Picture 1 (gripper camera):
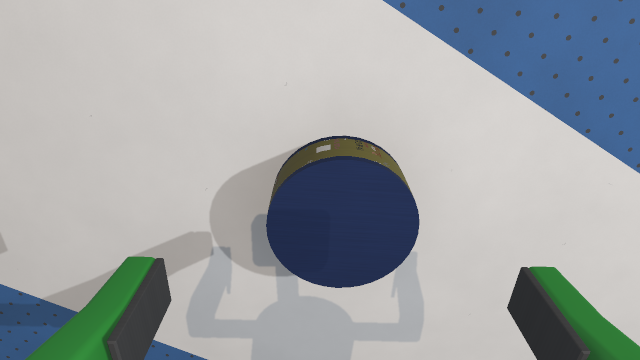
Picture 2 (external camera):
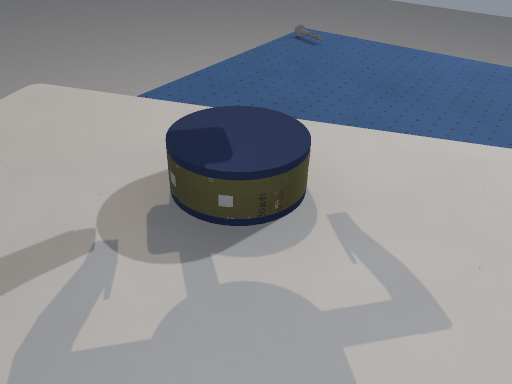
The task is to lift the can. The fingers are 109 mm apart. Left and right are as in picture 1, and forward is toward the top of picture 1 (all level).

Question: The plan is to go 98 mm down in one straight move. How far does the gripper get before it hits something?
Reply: All the way
